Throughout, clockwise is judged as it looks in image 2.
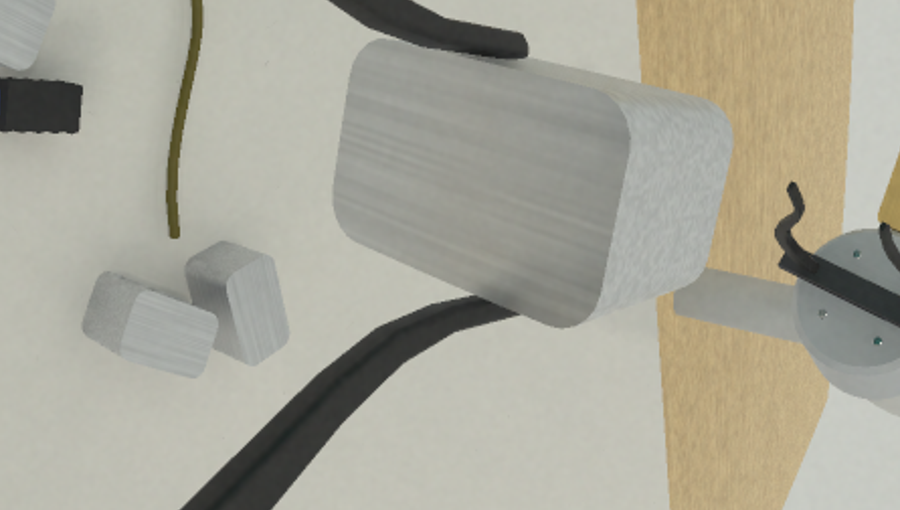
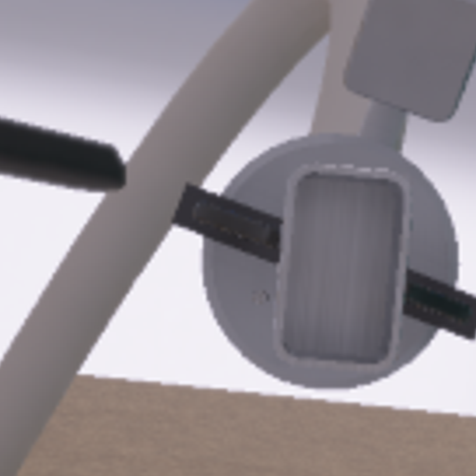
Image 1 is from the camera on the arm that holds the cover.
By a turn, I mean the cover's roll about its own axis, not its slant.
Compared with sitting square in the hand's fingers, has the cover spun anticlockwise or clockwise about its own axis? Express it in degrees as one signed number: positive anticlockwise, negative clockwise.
16.0
